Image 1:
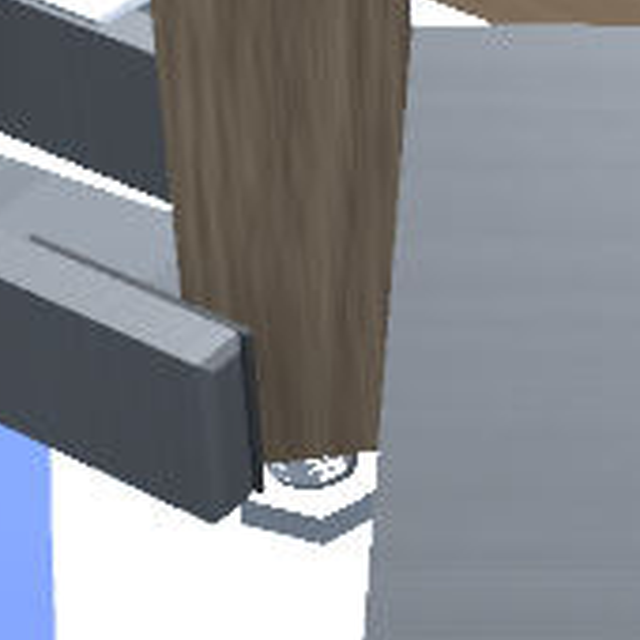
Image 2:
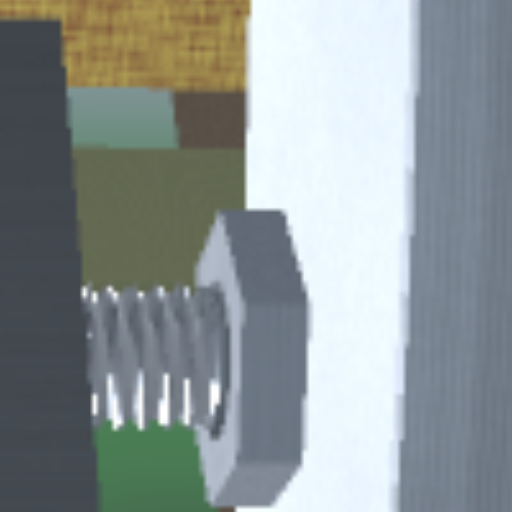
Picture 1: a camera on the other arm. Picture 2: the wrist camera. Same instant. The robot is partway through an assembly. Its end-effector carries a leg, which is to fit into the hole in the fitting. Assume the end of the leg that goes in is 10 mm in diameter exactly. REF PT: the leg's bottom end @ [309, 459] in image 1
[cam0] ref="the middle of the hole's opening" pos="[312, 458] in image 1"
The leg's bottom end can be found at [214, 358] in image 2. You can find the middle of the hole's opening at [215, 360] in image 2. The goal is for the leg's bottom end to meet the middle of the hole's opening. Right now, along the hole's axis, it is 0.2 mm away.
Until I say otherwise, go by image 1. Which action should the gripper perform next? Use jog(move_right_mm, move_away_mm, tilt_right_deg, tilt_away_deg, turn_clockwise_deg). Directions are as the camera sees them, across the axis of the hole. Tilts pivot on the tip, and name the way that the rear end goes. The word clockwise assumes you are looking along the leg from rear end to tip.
jog(0.3, 0.2, 0, 0, 0)
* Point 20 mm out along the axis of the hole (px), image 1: [303, 325]
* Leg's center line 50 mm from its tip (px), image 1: [284, 101]
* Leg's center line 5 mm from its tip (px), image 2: [141, 357]
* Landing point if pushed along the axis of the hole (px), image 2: [216, 358]
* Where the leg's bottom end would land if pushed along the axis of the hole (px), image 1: [310, 460]
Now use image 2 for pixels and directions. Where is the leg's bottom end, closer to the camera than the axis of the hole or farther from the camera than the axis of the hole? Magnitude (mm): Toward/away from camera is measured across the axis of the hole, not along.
0 mm
